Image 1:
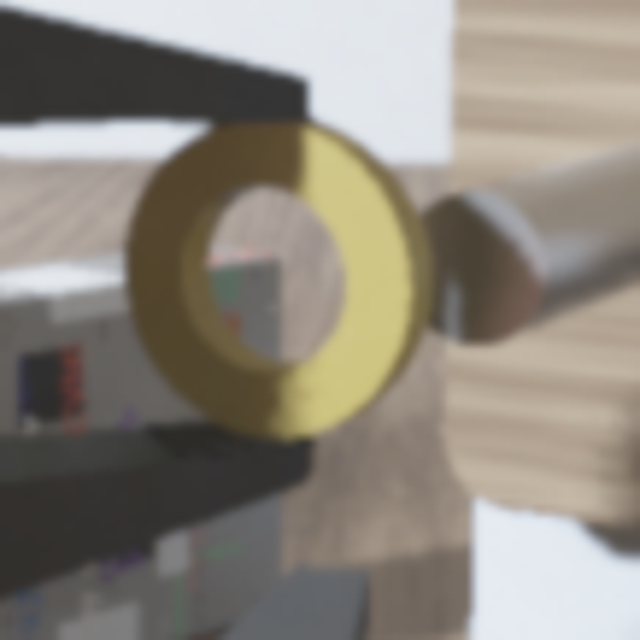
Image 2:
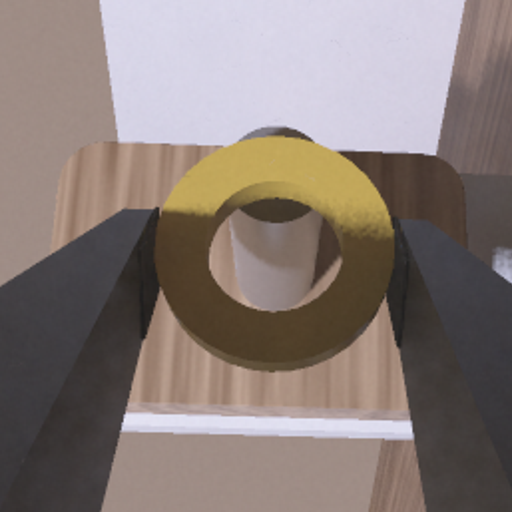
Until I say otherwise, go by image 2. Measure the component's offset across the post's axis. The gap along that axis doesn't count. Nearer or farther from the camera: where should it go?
farther

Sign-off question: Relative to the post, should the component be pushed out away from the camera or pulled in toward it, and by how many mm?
Out away from the camera, 18.5 mm

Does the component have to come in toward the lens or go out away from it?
out
